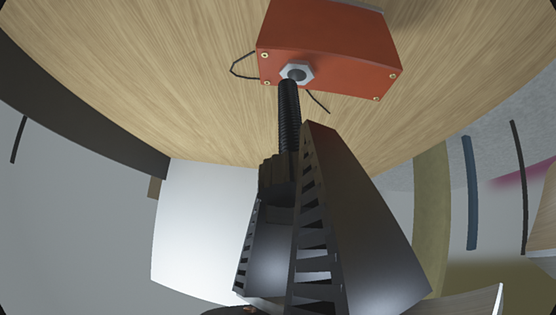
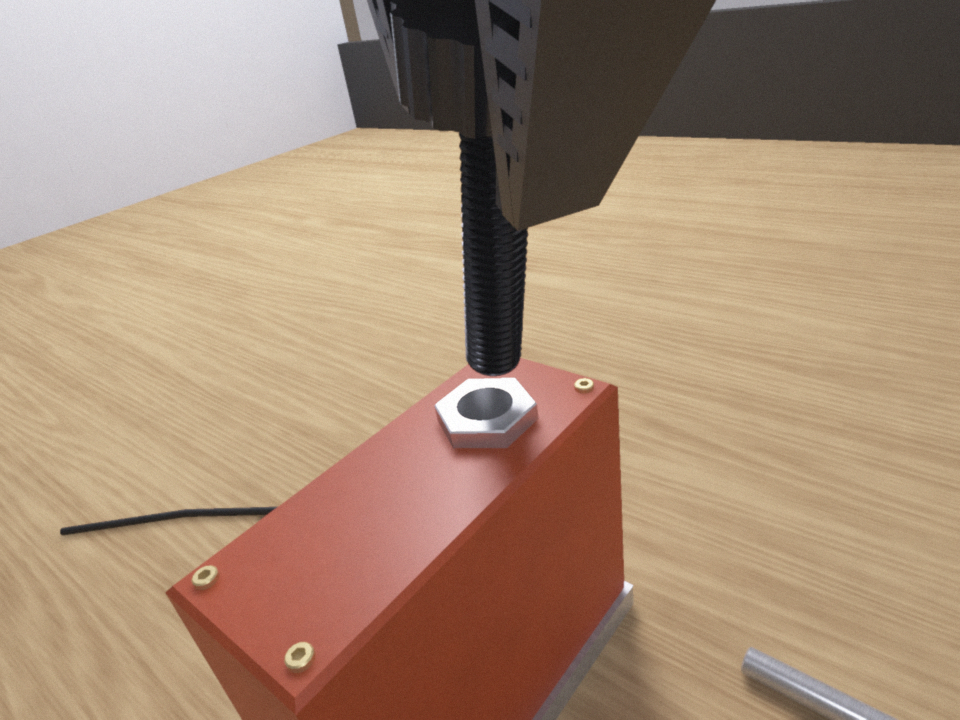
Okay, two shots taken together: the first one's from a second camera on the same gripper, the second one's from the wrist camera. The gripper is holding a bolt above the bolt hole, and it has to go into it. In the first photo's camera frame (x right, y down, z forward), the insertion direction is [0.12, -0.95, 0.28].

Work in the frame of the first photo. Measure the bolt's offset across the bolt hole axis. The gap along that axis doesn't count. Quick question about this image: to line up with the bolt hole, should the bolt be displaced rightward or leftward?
It should be displaced rightward.
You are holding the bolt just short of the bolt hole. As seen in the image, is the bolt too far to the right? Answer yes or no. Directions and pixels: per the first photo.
No
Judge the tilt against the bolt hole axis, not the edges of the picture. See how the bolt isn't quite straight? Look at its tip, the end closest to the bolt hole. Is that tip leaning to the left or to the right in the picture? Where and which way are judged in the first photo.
Left
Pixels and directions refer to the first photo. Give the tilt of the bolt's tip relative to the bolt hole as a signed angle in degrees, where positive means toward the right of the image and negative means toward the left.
-7°
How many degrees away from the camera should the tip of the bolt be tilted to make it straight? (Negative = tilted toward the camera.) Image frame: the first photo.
-16°
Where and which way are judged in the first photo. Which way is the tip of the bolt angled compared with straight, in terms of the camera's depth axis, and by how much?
Away from the camera, 16°
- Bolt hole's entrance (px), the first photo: (296, 75)
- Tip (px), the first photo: (287, 85)
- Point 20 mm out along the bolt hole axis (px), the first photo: (294, 101)
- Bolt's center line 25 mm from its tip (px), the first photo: (289, 114)
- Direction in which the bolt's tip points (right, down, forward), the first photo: [-0.01, -0.84, 0.54]
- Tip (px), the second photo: (493, 357)
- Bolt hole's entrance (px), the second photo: (484, 403)
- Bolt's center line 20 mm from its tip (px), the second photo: (494, 285)
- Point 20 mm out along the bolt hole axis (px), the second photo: (470, 321)
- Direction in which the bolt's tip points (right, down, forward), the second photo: [-0.01, 0.68, 0.74]
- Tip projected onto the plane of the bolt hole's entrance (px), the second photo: (498, 391)
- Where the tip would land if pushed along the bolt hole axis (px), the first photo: (288, 74)
